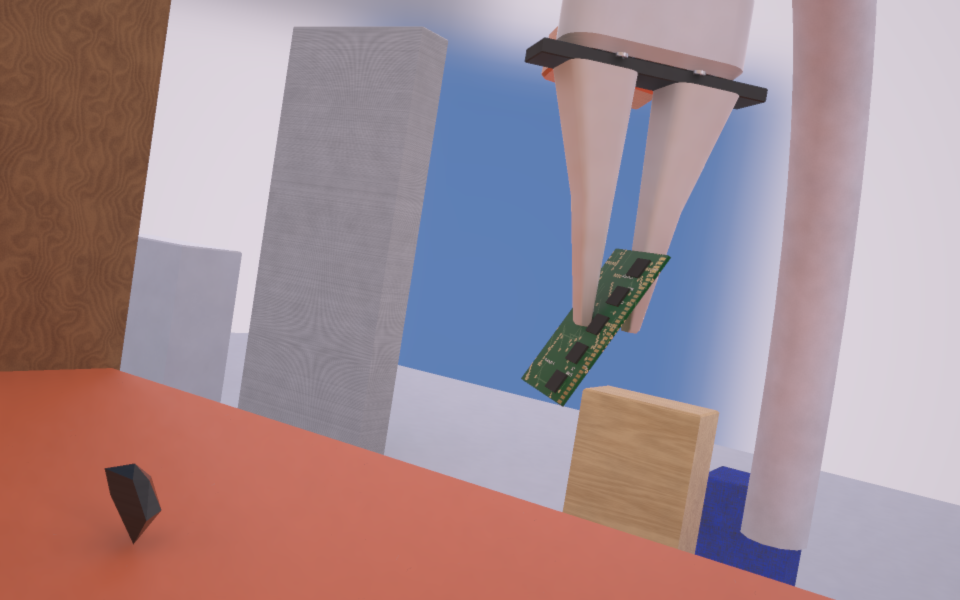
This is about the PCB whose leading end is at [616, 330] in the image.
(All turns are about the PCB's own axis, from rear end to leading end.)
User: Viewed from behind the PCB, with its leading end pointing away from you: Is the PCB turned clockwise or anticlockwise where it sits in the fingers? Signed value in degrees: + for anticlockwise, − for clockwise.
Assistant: +28
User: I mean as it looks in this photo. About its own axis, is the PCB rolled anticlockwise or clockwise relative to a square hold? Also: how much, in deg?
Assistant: 28° clockwise
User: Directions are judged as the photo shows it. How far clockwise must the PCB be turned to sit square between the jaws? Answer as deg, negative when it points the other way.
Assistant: -28
